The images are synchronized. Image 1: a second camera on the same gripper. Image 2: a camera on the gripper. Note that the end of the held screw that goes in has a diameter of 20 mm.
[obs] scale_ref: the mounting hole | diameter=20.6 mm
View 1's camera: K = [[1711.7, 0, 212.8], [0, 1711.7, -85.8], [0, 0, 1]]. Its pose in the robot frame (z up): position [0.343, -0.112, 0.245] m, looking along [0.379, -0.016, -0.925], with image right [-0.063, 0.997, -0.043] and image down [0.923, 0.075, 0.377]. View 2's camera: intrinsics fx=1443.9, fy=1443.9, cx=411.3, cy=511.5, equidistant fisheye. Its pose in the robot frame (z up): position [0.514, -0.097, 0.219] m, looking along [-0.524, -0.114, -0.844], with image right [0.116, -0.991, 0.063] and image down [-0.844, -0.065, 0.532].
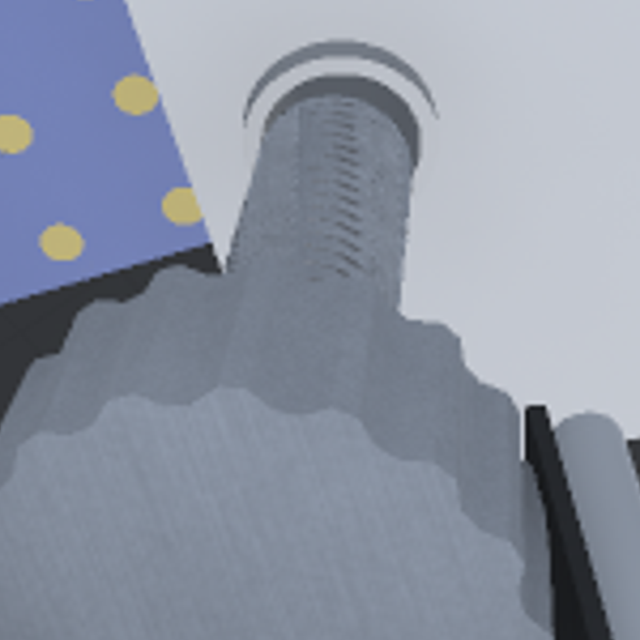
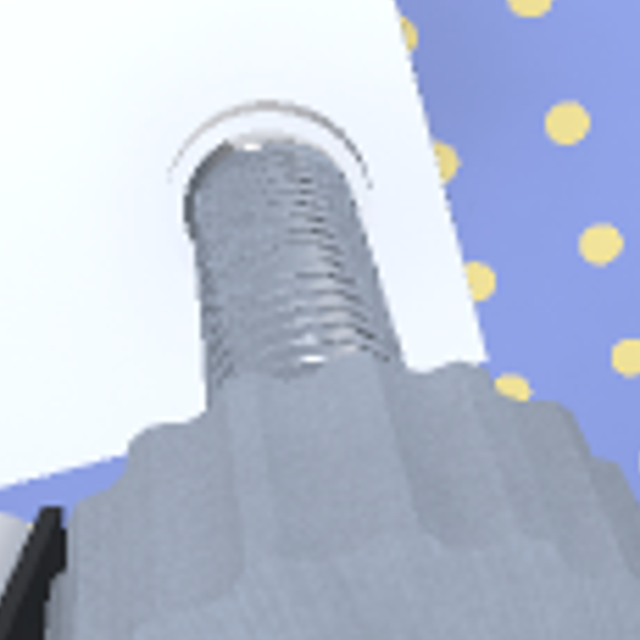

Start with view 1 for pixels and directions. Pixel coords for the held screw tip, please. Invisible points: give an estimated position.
(335, 163)
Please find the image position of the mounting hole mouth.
(340, 145)
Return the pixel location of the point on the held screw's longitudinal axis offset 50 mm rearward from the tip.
(293, 375)
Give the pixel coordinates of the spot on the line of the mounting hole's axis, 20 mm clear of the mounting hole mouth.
(345, 230)
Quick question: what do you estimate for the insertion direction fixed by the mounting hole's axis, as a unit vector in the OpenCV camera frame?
[0.04, -0.38, 0.93]
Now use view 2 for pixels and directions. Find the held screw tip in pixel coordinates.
(272, 212)
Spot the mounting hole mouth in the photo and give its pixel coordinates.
(267, 210)
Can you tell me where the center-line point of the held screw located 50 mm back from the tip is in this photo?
(320, 454)
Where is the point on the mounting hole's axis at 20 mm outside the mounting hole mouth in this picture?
(262, 273)
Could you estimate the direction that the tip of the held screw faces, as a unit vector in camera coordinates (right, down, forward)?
[-0.17, -0.61, 0.77]
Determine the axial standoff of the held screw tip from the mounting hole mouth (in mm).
3.2 mm
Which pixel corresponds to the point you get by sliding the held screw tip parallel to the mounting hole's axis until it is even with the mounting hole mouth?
(273, 203)
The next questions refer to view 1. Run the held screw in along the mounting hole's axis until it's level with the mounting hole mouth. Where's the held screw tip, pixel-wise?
(335, 151)
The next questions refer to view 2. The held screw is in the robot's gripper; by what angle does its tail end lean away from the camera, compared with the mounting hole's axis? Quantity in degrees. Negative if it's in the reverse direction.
5
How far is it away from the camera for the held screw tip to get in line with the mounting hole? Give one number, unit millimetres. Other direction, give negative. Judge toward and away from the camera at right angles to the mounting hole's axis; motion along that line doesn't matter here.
0.9
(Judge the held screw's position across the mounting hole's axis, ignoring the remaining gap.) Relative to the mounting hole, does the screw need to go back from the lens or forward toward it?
Back from the lens, 0.9 mm.
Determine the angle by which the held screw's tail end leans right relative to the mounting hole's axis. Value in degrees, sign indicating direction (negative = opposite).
7
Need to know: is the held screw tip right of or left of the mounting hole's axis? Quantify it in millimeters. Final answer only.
Right, 0.6 mm
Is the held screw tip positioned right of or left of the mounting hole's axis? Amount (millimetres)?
Right, 0.6 mm
